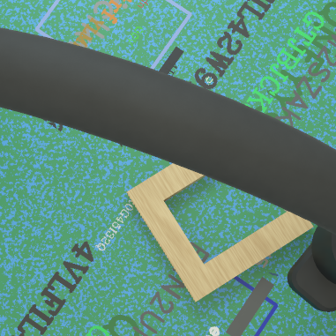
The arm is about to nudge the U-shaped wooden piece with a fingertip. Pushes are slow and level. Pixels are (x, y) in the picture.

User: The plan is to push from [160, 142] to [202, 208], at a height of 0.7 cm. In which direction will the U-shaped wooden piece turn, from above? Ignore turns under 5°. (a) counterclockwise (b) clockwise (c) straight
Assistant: c

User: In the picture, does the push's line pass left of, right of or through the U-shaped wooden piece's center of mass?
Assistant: Through it

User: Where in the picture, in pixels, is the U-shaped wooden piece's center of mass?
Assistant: [209, 216]
